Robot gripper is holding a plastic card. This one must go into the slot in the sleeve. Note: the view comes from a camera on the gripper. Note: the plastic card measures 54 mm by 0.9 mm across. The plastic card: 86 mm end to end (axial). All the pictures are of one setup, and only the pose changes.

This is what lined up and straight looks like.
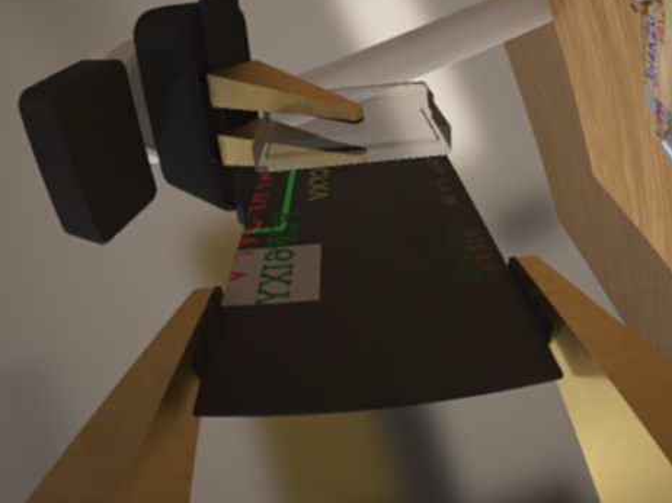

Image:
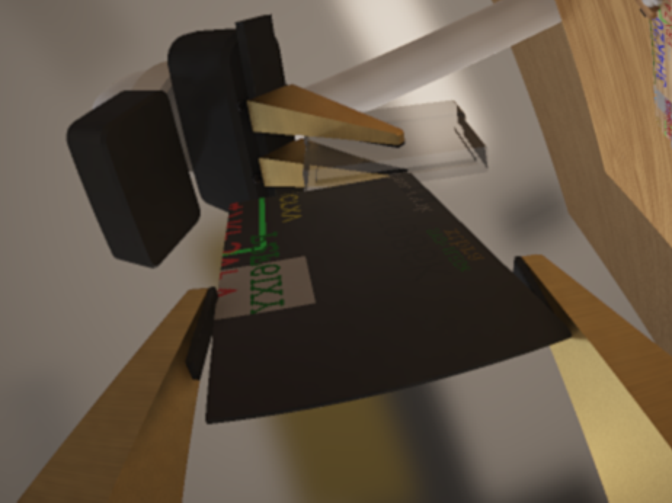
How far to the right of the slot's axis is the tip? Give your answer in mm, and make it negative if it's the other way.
-24
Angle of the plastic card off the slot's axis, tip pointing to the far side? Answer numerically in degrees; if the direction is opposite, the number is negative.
6
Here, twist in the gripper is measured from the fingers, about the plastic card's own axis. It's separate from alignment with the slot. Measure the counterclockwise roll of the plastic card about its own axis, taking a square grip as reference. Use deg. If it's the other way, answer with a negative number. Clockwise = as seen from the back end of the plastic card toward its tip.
1
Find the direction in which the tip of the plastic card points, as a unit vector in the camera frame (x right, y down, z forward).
[-0.21, -0.25, 0.94]
